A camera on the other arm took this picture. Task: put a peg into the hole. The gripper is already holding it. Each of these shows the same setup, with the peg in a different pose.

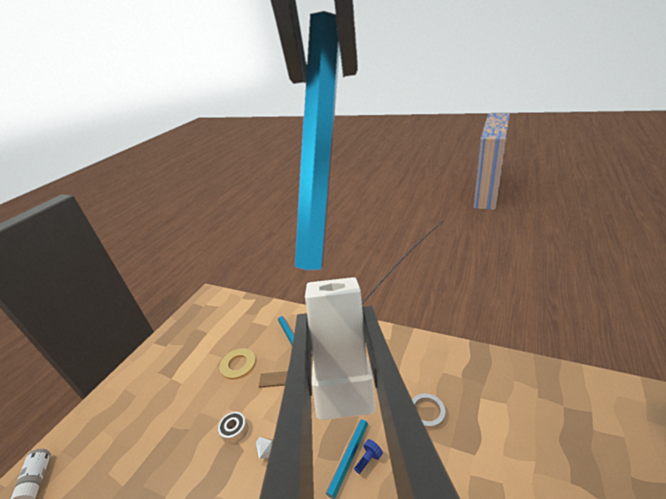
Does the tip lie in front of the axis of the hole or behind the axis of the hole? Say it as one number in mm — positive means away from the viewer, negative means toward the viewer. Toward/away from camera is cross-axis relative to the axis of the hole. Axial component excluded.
-16
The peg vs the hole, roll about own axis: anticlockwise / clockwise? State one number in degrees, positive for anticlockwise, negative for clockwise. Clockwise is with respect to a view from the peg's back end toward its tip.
-8
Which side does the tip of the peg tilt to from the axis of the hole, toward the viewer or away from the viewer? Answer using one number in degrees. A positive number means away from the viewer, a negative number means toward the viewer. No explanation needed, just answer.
+4
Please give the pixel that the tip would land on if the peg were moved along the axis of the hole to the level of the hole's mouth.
(313, 300)

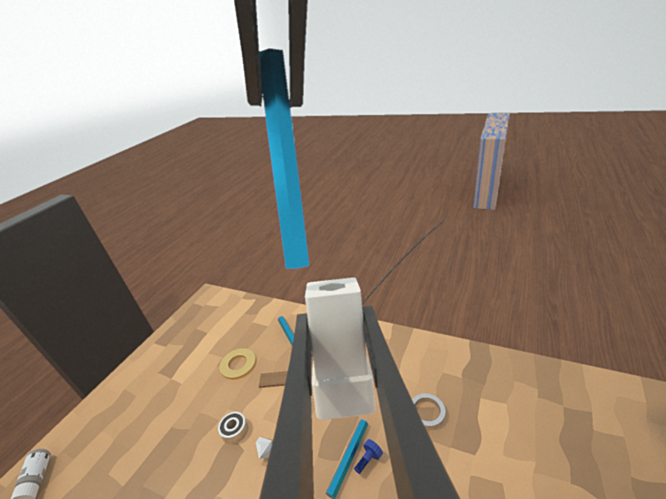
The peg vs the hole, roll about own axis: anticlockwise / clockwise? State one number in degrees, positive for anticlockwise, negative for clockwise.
+1
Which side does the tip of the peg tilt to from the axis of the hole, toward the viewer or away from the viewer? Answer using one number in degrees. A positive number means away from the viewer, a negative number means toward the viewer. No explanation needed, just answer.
0
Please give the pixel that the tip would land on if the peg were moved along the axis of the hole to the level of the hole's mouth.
(300, 290)

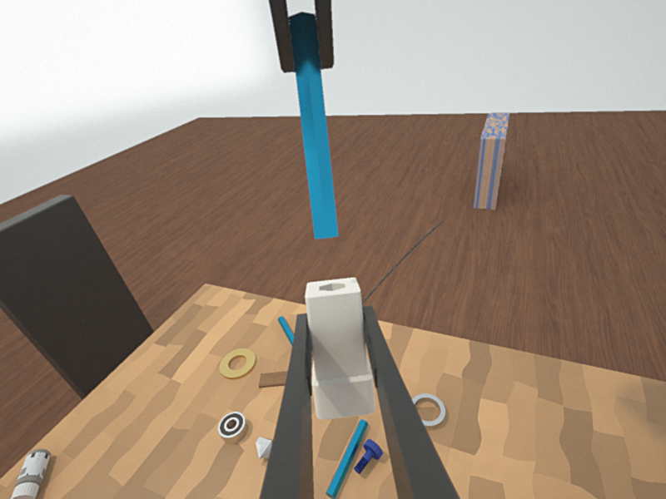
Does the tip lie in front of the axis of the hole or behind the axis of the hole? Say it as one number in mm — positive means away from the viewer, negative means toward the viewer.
0
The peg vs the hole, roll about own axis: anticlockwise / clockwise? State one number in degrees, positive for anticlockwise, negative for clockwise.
0
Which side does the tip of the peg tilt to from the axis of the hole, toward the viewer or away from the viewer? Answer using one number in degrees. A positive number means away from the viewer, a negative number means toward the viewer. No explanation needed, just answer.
0
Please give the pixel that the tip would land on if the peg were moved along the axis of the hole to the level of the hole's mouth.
(332, 286)

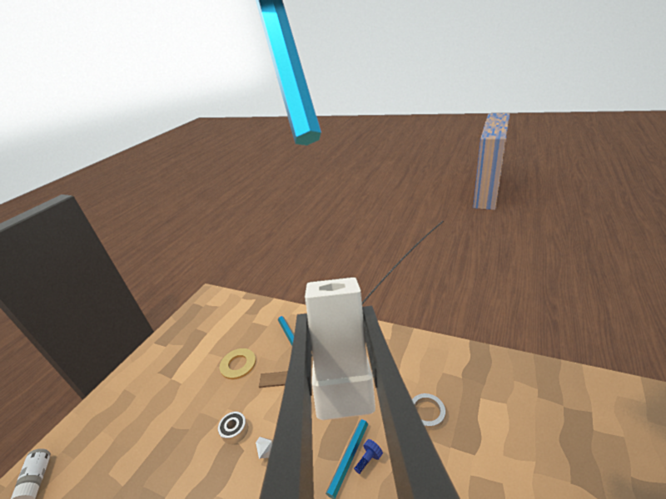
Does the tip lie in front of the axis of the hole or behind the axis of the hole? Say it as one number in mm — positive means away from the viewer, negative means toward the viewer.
-4
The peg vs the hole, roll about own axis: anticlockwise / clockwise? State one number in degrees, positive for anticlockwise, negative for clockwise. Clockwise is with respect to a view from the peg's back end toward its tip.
+12
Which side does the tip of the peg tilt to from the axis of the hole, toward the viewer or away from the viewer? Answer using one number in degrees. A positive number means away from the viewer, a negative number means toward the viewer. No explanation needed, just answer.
-20
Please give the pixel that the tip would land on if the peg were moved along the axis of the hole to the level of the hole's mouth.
(325, 290)

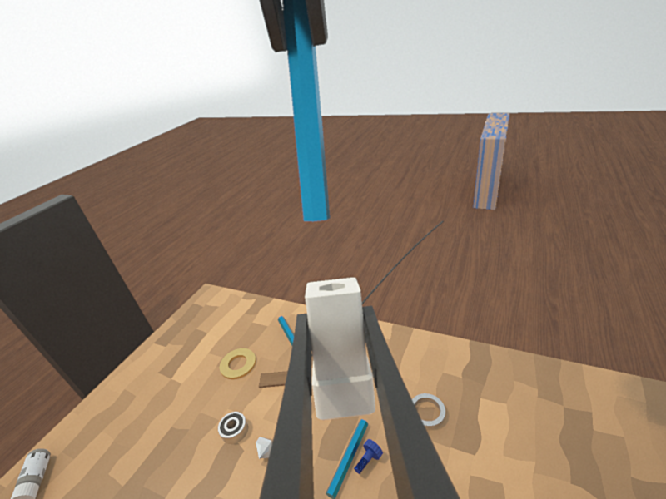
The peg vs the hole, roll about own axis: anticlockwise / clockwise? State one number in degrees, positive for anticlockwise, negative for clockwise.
-15
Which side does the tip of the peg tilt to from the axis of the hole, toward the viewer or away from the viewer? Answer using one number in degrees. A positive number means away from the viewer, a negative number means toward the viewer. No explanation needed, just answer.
+1
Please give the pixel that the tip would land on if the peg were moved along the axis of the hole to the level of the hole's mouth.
(324, 287)

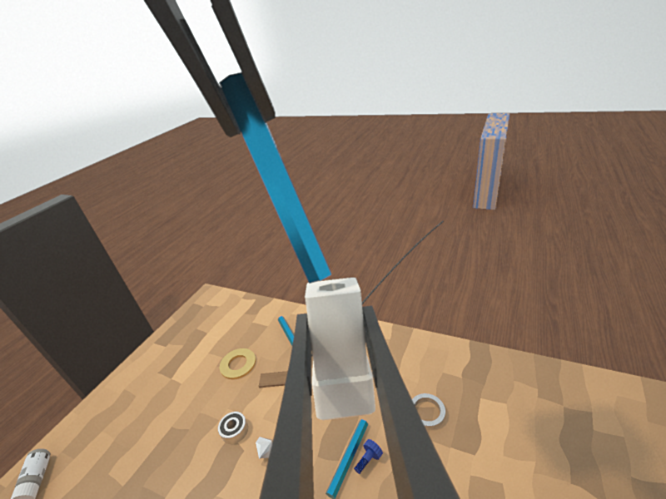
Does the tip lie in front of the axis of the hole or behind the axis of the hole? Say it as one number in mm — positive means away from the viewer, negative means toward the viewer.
-4
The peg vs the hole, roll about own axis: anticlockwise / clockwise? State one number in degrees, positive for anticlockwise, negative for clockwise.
0
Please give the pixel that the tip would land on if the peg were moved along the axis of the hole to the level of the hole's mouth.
(321, 290)

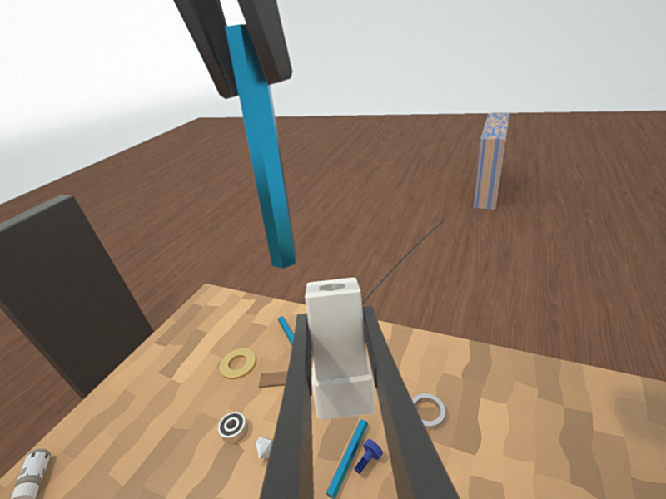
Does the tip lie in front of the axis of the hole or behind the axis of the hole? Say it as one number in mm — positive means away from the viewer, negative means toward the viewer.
-1
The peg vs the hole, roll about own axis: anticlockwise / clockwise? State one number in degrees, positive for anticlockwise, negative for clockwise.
-2
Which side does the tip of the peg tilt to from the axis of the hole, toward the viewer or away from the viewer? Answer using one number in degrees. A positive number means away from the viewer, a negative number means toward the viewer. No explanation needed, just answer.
+19
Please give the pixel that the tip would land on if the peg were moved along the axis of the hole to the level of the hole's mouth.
(288, 293)

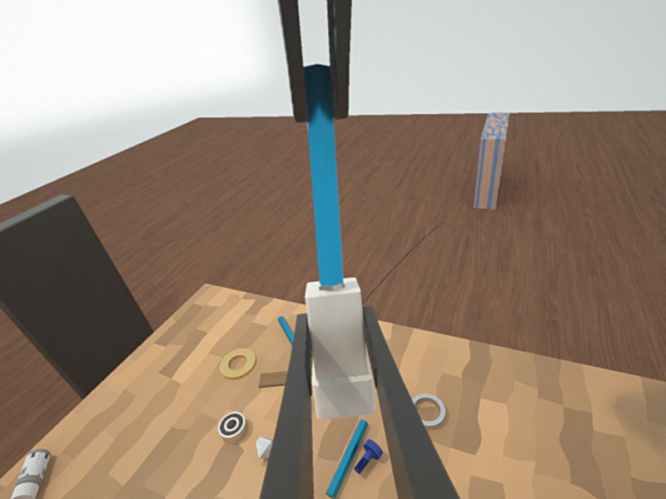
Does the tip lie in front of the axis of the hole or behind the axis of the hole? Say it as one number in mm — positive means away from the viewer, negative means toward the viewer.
-4
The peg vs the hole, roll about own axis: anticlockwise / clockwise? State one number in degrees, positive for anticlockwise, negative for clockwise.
+5
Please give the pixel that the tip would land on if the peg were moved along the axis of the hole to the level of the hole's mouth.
(331, 289)
